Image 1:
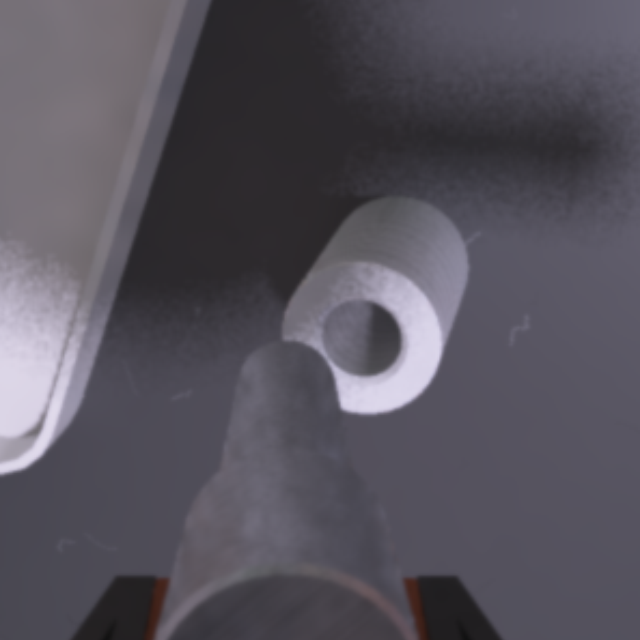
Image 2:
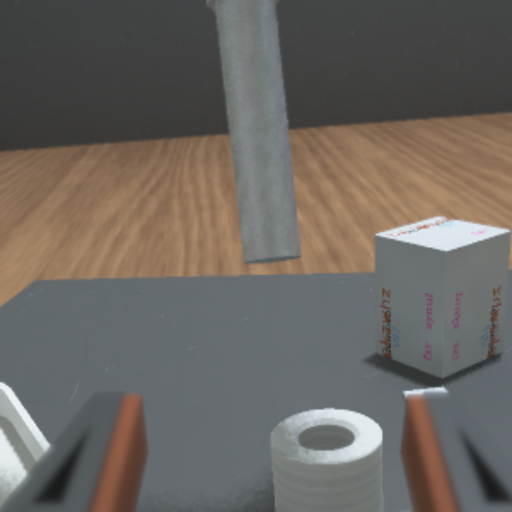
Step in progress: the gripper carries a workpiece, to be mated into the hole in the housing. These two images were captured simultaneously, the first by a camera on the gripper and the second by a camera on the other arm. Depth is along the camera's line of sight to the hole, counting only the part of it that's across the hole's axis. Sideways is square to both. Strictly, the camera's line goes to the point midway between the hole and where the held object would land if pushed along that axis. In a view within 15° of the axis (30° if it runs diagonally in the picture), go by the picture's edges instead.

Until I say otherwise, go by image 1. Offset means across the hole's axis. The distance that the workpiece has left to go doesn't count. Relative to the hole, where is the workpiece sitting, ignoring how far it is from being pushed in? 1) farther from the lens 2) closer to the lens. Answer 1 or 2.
2
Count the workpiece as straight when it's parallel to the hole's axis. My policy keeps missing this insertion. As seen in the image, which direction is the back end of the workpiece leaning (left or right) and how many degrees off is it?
Right, 7 degrees
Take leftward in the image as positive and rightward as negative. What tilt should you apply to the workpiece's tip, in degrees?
-7°
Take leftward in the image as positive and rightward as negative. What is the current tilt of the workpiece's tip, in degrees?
7°
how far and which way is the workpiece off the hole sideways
6 mm left
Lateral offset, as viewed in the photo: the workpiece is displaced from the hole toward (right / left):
Left
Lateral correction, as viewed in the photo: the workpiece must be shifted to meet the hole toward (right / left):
Right
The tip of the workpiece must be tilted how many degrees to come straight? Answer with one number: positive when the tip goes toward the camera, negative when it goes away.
+20°
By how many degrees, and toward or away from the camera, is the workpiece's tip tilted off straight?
20 degrees, away from the camera.
